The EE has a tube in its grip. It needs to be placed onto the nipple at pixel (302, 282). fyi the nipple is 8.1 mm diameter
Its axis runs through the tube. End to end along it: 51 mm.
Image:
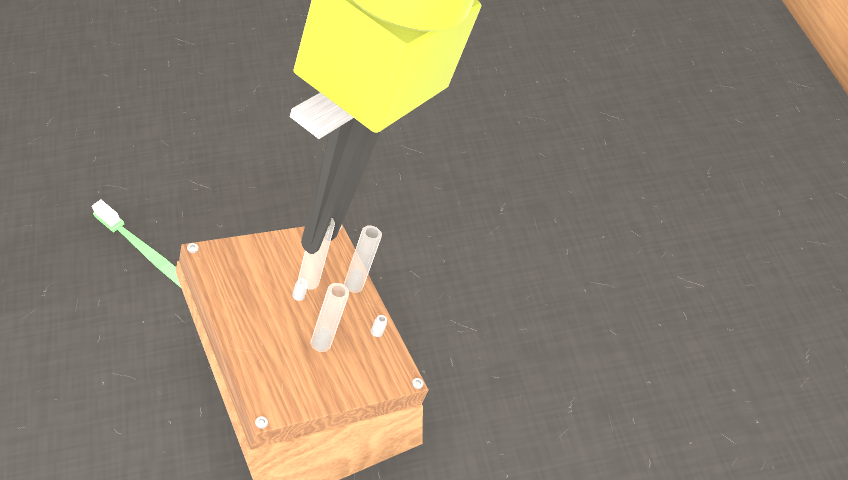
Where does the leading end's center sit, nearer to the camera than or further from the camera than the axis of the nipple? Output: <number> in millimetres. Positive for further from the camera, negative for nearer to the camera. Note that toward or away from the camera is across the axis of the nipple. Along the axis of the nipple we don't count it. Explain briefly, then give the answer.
Leading end at [308, 281], nipple at [302, 282]
Gap along the axis ≈ 21.4 mm
Pushed straight on, it lands at [301, 304]
Its miss has a component of 21.2 px nearer to the camera
Scale that way ≈ 1.23 px/mm
Offset = 21.2 / 1.23 = 17.2 mm
=> -17.2
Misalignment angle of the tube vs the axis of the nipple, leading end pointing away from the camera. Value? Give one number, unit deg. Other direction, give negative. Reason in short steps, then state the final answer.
If it were straight, the tube would be seen about 42° from end-on
It's seen about 42° from end-on
Its back end leans 42 - 42 = 0°
=> 0
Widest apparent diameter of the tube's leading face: 21 px
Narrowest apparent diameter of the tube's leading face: 16 px
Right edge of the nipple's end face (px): [307, 283]
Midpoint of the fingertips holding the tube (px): [317, 243]
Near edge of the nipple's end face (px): [301, 285]
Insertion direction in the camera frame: [-0.28, 0.67, 0.69]
